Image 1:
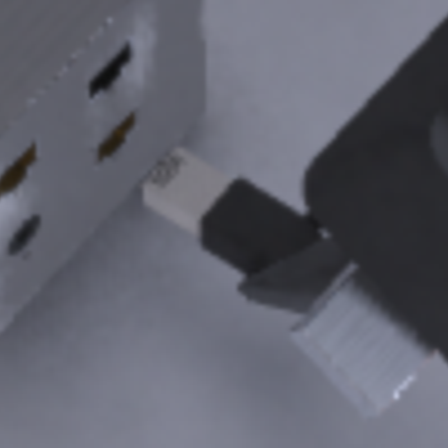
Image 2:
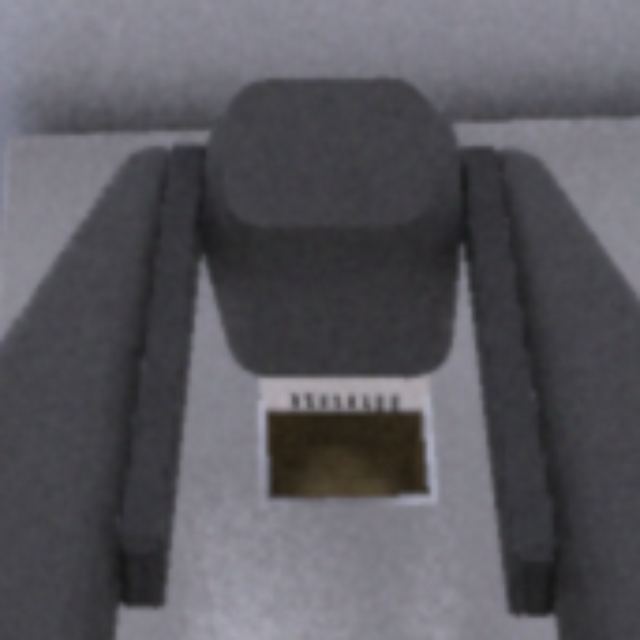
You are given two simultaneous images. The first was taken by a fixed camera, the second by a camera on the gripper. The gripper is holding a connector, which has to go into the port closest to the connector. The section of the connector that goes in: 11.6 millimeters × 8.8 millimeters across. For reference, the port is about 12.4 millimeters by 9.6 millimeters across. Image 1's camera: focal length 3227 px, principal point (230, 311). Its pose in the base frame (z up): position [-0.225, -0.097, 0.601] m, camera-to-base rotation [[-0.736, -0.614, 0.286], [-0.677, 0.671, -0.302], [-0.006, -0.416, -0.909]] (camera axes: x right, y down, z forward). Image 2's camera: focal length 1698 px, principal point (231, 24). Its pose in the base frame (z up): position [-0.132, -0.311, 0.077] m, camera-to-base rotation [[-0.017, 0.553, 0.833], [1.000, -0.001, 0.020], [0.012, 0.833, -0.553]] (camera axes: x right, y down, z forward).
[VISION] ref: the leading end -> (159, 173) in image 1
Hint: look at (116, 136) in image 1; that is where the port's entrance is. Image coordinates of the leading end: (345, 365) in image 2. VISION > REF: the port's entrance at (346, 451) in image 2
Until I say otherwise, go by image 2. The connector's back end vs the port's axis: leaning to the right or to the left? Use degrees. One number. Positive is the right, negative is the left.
-2.1
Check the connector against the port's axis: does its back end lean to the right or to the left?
Left
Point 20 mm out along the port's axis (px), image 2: (350, 350)
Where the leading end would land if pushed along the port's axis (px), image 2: (343, 420)
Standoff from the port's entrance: 11 mm
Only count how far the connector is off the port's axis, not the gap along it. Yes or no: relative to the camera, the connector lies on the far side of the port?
Yes
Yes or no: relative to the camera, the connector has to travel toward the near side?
Yes
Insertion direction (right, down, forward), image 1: [-0.77, -0.57, 0.27]
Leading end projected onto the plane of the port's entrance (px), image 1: (116, 142)
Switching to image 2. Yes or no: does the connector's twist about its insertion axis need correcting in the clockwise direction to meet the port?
No
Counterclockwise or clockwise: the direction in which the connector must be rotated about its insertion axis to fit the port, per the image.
counterclockwise
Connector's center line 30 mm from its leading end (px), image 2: (332, 206)
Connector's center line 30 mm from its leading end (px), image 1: (280, 249)
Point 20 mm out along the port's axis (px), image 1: (193, 193)
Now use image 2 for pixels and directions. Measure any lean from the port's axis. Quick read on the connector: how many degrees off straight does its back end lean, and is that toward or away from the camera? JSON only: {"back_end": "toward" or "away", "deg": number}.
{"back_end": "toward", "deg": 4.8}
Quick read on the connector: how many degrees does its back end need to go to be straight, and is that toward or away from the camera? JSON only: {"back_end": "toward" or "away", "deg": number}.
{"back_end": "away", "deg": 4.8}
